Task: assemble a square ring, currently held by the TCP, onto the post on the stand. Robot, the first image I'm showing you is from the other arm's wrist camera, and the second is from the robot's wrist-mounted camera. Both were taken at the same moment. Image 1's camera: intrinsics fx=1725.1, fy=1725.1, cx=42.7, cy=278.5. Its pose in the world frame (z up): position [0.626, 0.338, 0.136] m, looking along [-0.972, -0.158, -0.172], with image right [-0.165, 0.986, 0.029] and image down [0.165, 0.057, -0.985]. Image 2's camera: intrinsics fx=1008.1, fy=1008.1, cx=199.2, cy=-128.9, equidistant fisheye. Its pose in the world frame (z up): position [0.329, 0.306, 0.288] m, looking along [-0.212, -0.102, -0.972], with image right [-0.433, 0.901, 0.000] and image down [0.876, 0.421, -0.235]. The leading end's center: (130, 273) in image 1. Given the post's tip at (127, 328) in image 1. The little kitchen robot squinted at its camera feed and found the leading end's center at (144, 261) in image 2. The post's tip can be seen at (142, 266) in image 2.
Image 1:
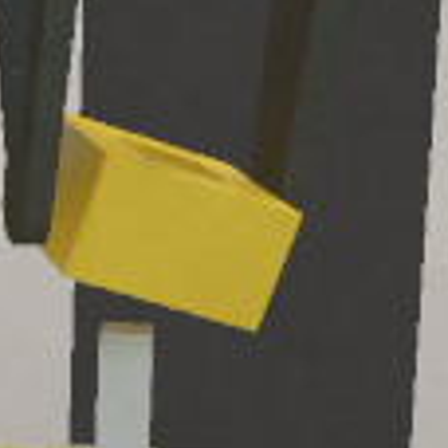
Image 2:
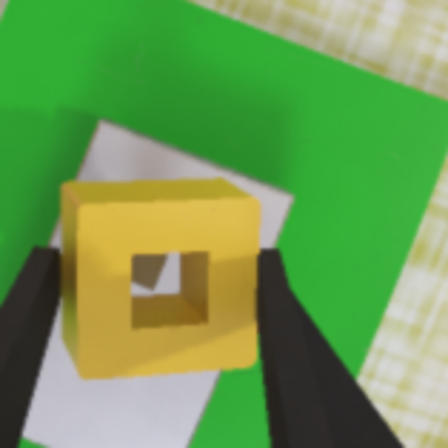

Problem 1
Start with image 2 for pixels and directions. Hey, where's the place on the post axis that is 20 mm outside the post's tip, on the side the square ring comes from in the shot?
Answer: (136, 282)

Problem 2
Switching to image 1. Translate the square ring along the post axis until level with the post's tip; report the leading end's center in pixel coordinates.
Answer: (128, 325)

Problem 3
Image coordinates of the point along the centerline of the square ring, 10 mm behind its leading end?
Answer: (152, 214)

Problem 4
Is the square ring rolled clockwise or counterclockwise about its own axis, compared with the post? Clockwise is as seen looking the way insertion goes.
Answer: Counterclockwise

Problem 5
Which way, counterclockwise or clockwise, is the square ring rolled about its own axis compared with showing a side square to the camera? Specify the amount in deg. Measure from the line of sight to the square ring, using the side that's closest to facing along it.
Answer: Counterclockwise, 23°

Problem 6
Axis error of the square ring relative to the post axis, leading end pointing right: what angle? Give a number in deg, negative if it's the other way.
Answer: -18

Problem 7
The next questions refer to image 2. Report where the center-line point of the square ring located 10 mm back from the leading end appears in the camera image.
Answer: (157, 275)

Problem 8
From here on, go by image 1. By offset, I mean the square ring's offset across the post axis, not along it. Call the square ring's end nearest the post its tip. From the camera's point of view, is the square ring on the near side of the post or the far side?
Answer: The far side.

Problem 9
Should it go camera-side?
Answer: Yes.

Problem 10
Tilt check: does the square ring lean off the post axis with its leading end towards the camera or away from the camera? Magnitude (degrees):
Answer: Away, 2°

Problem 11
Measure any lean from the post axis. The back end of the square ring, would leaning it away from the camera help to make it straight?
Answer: Yes

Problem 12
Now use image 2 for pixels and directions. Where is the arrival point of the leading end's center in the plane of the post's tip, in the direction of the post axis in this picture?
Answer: (147, 255)

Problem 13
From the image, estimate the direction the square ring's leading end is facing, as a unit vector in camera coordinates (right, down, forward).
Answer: [-0.29, 0.10, 0.95]

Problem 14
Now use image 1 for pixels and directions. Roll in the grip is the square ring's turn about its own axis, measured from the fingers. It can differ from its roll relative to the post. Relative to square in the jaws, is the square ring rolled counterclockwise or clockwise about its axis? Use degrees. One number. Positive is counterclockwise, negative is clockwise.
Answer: -1

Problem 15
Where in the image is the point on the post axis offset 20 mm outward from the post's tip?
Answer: (132, 201)

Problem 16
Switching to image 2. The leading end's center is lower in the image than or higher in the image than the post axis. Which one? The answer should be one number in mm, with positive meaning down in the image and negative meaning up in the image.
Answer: -2.3

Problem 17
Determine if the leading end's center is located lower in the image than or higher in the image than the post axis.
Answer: Higher

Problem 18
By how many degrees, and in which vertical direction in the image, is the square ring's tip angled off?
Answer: 8° up

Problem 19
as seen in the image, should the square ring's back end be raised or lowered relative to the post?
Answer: it should be raised.
